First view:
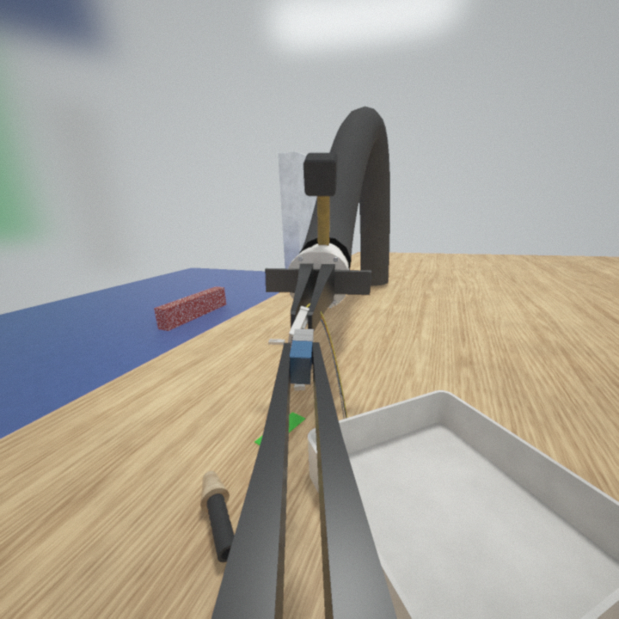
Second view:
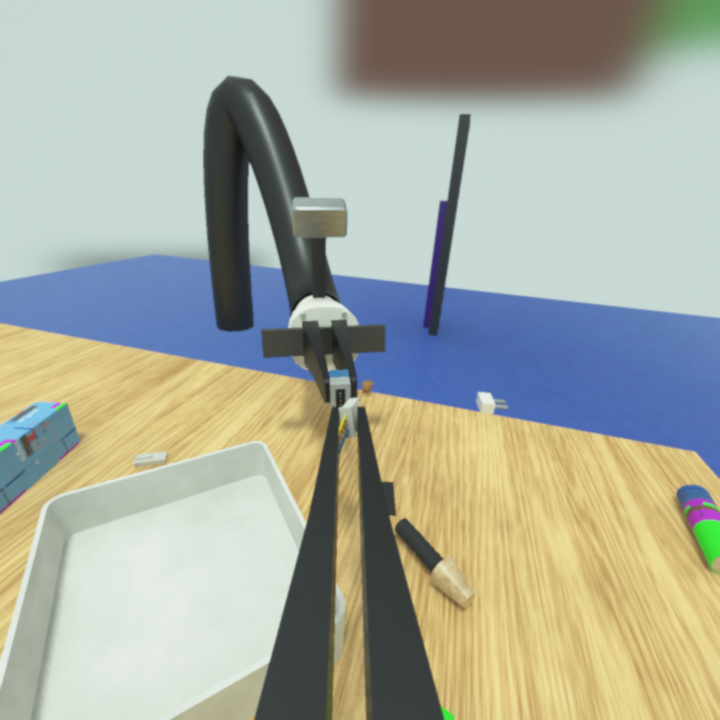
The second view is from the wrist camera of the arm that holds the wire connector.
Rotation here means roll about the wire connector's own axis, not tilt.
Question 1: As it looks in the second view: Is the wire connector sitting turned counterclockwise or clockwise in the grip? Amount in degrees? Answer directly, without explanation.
10° counterclockwise
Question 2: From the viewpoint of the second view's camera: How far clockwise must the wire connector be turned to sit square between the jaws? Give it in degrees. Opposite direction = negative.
10
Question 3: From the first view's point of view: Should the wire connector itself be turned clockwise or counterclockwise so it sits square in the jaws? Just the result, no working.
Counterclockwise
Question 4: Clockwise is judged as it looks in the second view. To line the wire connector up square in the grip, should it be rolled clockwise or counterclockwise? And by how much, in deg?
10° clockwise
